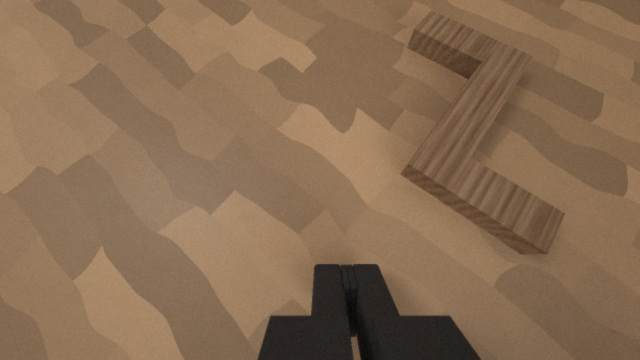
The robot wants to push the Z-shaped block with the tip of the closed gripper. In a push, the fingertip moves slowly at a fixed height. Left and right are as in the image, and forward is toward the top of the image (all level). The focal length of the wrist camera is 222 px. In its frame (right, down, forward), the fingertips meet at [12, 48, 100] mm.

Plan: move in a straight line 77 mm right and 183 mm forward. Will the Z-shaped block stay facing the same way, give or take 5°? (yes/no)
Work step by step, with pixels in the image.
The push goes from [346, 286] to [441, 9].
In the image, it goes mostly up.
The center of mass is at [469, 113].
The push's line passes left of the center of mass.
Pushing up, left of the center of mass, turns it clockwise.
Answer: no

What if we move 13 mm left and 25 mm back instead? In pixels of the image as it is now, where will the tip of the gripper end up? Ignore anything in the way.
[316, 352]
